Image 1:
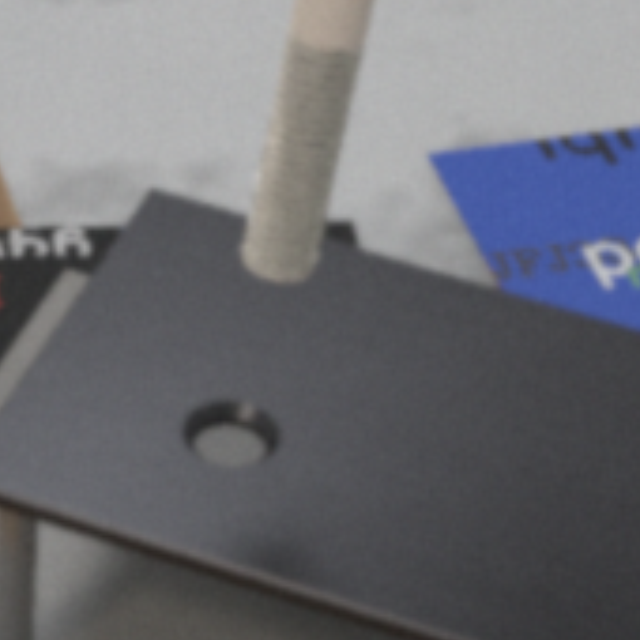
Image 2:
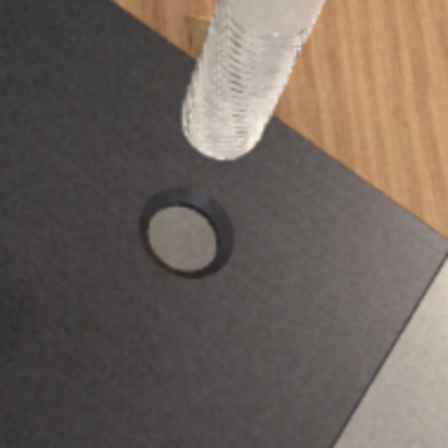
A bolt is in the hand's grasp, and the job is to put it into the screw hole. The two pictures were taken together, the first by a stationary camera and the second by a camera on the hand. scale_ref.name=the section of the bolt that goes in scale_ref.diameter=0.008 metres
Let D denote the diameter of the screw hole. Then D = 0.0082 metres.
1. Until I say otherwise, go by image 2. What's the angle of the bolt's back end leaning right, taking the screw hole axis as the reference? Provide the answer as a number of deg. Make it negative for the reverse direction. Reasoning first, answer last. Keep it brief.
Tip at [220, 122]
20 mm back along its center line: [257, 30]
If it were straight, that would be at [284, 15]
The difference has a component of 28.1 px left
At about 11.55 px/mm, that's 28.1 / 11.55 = 2.4 mm
Its back end leans asin(2.4 / 20) = 7° that way, so its tip points right
Final answer: -7
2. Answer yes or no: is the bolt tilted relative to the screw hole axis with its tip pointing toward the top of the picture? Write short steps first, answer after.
Tip at [220, 122]
20 mm back along its center line: [257, 30]
If it were straight, that would be at [284, 15]
The difference has a component of 15.4 px toward the bottom of the picture
At about 10.32 px/mm, that's 15.4 / 10.32 = 1.5 mm
Its back end leans asin(1.5 / 20) = 4° that way, so its tip points toward the top of the picture
Final answer: Yes
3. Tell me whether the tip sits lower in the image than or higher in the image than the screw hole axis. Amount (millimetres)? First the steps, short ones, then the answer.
Tip at [220, 122], screw hole at [186, 231]
Gap along the axis ≈ 24.6 mm
Pushed straight in, it lands at [162, 219]
Its miss has a component of 10.8 px toward the top of the picture
Scale that way ≈ 8.37 px/mm
Offset = 10.8 / 8.37 = 1.3 mm
Final answer: Higher, 1.3 mm
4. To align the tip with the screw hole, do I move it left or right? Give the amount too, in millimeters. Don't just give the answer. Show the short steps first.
Tip at [220, 122], screw hole at [186, 231]
Gap along the axis ≈ 24.6 mm
Pushed straight in, it lands at [162, 219]
Its miss has a component of 23.1 px left
Scale that way ≈ 8.64 px/mm
Offset = 23.1 / 8.64 = 2.7 mm
Final answer: Right, 2.7 mm
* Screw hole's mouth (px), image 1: [231, 433]
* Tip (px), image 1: [278, 262]
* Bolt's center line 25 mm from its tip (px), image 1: [324, 48]
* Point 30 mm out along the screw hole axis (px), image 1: [254, 216]
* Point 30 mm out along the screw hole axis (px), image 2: [265, 110]
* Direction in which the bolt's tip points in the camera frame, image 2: [0.01, 0.48, 0.88]
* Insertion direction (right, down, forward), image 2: [-0.11, 0.54, 0.84]
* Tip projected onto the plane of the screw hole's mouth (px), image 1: [257, 437]
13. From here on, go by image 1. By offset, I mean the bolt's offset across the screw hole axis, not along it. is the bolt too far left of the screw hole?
no
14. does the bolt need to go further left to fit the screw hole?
yes
